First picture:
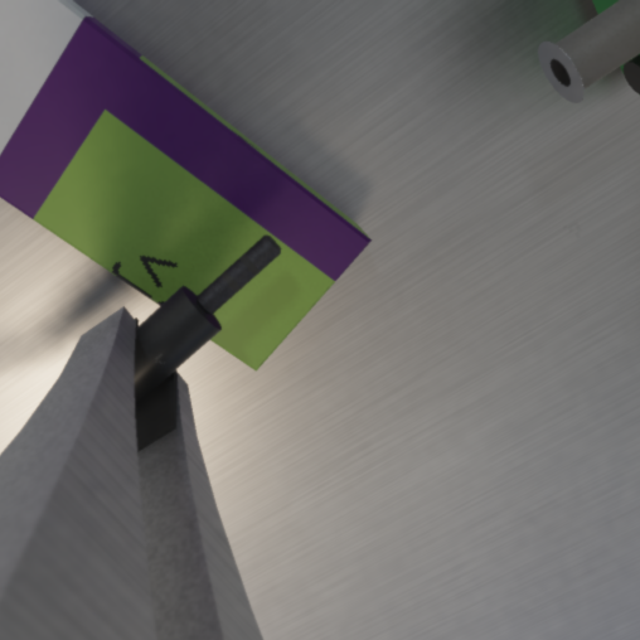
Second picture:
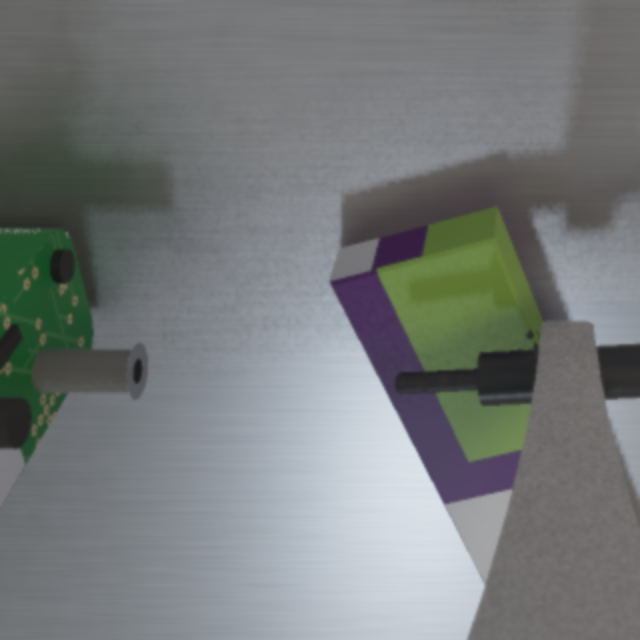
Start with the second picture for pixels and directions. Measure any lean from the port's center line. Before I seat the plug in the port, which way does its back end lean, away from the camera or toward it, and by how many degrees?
Toward the camera, by 8 degrees.
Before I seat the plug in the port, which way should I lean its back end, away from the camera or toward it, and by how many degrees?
Away from the camera, by 8 degrees.
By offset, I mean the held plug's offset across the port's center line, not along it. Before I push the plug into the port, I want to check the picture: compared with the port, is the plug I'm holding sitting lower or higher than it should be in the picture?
lower
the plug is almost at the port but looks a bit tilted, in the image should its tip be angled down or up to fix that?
its tip should be angled up.
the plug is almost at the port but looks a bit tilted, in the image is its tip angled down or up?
its tip is angled down.
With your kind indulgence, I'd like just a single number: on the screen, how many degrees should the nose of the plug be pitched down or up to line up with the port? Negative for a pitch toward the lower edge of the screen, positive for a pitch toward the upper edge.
+3°
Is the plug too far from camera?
Yes
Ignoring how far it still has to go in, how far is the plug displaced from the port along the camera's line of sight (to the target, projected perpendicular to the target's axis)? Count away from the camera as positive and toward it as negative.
+1.6 mm
